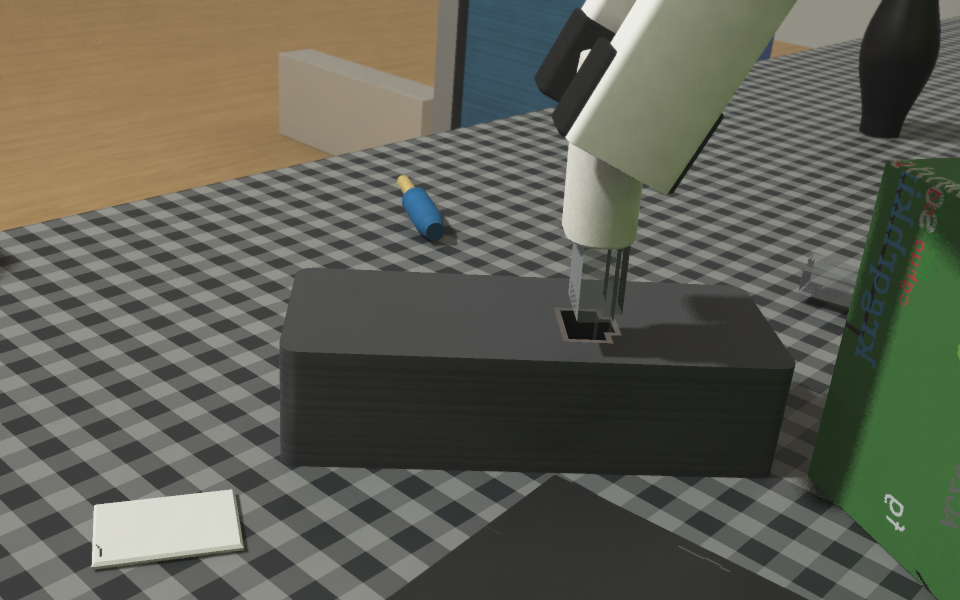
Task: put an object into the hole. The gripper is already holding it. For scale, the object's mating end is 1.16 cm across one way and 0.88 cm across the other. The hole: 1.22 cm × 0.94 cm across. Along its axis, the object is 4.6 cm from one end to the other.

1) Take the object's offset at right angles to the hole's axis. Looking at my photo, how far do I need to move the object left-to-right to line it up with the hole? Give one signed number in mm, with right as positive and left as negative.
-1 mm
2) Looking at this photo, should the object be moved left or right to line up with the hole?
It should be moved left.
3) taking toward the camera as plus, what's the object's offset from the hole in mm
+7 mm
